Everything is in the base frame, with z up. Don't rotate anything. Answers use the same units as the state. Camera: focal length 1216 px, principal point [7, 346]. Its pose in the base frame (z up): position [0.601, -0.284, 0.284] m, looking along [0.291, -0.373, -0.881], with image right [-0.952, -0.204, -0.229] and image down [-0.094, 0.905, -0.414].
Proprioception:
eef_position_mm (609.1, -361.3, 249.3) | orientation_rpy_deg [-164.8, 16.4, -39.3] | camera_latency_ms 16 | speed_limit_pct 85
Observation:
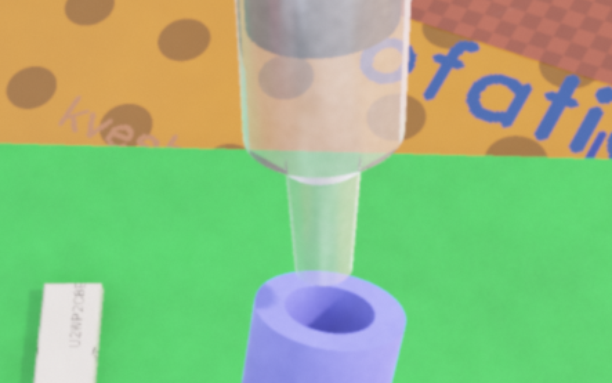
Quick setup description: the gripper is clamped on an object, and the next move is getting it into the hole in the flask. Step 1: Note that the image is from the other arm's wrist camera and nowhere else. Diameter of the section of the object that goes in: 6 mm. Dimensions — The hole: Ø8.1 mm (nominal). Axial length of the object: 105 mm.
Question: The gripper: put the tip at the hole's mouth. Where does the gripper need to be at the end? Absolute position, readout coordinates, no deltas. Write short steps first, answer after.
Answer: Now at (609.1, -361.3, 249.3)
Move by (-0.7, 1.5, -4.9)
x: 609.1 - 0.7 = 608.4
y: -361.3 + 1.5 = -359.8
z: 249.3 - 4.9 = 244.4
Answer: (608.4, -359.8, 244.4)
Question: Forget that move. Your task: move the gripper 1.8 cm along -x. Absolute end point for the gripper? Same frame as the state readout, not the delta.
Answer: (591.1, -361.3, 249.3)
